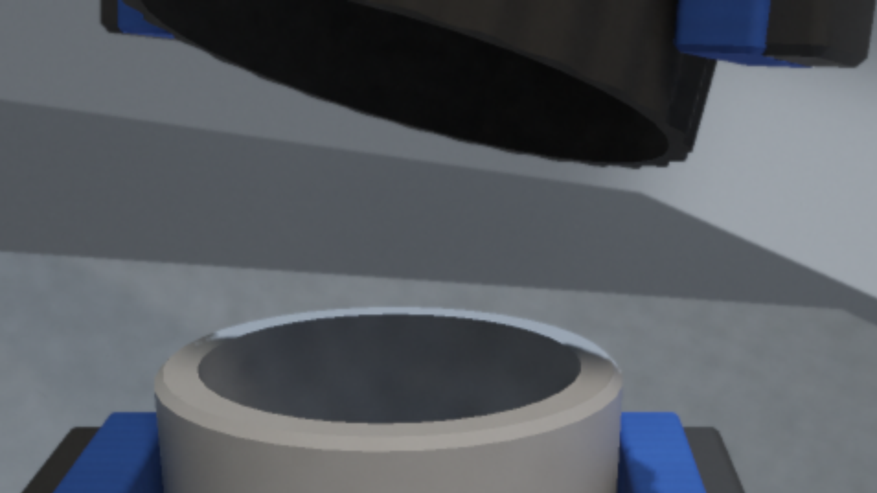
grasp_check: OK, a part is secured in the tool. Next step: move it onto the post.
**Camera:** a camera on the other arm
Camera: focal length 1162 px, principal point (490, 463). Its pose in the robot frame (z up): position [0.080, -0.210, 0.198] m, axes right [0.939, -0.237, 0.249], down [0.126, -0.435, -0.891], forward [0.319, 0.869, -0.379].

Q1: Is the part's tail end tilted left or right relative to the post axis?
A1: right

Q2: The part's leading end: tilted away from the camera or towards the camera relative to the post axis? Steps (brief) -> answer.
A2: If it were straight, the part would be seen about 87° from end-on
It's seen about 100° from end-on
Its tail end leans 100 - 87 = 13° away from the camera, so its leading end points towards the camera
Answer: towards

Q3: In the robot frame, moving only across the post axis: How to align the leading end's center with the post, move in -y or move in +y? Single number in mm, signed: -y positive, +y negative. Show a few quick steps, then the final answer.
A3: Move right ≈ -2.1 mm, along [0.96, -0.17, 0.23]
Move away from the camera ≈ 1.6 mm, along [0.18, 0.98, -0.04]
y: -2.1 × -0.17 + 1.6 × 0.98 = 1.9 mm
Answer: -1.9

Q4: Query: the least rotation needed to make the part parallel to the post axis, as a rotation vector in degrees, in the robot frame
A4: [10, -17, 4]

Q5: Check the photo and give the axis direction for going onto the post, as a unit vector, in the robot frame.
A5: [0.22, -0.08, -0.97]

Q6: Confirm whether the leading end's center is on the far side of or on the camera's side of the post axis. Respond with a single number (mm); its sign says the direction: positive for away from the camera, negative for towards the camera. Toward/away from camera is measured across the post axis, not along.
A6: -1.6

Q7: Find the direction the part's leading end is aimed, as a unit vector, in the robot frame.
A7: [-0.08, -0.26, -0.96]
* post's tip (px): (391, 360)
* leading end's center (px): (410, 83)
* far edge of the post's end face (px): (392, 307)
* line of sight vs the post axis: 74°
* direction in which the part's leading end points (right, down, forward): [-0.25, 0.96, 0.11]
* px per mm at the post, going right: 10.1
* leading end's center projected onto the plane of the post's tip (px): (413, 364)
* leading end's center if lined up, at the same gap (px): (387, 82)
